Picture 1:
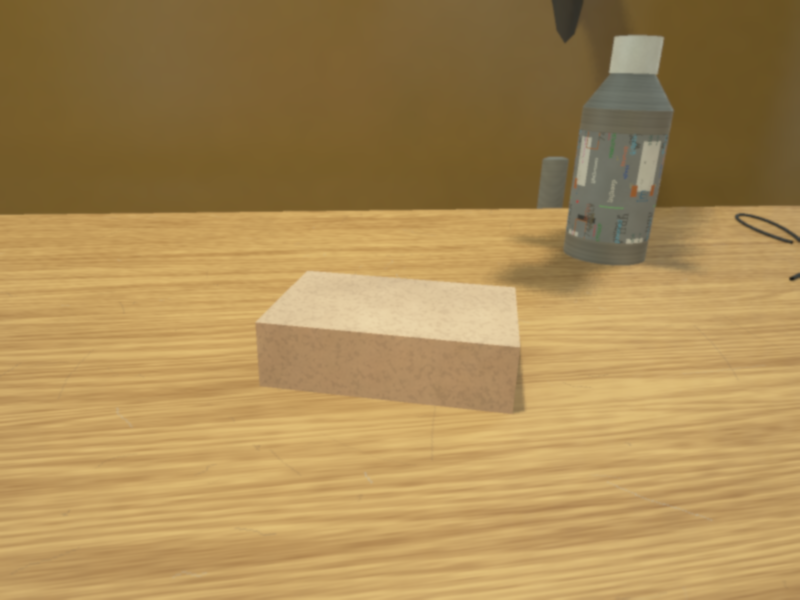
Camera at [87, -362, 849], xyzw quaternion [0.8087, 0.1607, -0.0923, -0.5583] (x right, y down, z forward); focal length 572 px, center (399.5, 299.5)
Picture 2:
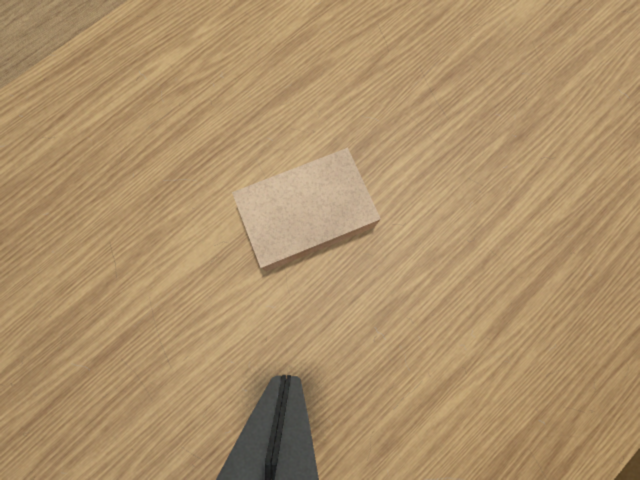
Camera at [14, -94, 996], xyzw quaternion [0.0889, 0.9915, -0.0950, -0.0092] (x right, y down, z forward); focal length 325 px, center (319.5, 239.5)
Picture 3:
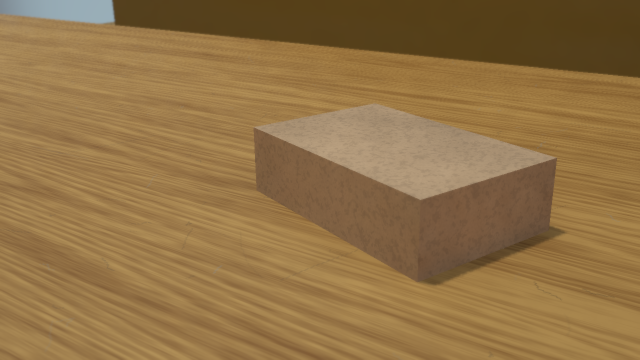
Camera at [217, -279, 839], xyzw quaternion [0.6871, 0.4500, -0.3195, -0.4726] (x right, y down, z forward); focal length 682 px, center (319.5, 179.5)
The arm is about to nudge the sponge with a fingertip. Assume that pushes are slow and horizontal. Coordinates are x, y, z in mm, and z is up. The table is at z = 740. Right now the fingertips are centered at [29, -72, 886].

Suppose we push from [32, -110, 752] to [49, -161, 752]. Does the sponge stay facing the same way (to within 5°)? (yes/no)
no
